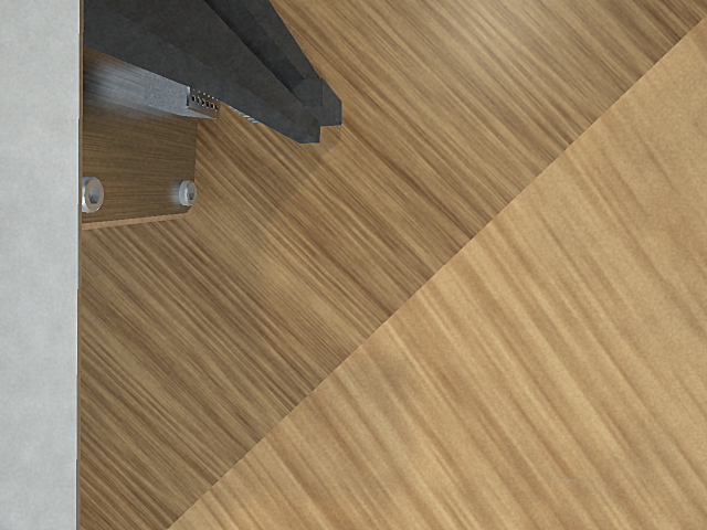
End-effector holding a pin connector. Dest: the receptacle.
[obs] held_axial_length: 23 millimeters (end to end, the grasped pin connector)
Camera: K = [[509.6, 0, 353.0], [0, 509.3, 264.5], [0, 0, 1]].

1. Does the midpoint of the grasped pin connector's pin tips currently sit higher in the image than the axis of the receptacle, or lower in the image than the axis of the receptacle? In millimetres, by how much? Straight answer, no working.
1.7 mm lower
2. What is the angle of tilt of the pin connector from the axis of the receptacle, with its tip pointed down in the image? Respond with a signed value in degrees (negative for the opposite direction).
8.5
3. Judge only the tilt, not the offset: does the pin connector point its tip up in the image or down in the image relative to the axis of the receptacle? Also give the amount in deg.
8.5° down
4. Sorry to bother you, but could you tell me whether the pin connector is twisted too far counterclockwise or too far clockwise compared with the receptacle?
Clockwise
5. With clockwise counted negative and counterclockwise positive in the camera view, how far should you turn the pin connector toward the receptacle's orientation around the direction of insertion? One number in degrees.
+7.8°
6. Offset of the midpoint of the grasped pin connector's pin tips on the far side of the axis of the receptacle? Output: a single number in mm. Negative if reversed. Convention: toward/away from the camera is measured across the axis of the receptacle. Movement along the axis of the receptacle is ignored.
9.9
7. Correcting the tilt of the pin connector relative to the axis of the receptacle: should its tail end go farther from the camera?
Yes
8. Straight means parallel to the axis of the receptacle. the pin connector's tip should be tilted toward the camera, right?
yes
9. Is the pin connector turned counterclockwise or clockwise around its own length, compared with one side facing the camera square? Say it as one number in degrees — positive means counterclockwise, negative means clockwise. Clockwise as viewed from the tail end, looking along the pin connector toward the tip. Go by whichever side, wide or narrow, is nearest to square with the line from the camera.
-17.9
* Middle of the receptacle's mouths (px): (206, 97)
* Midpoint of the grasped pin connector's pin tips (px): (242, 108)
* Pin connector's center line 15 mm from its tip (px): (300, 105)
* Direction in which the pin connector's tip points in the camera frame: [-0.97, -0.01, 0.22]
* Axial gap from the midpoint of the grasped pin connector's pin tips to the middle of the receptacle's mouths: 4.9 mm
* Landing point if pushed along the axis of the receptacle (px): (222, 106)
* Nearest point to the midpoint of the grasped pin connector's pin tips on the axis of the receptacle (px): (227, 100)
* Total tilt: 9.6°
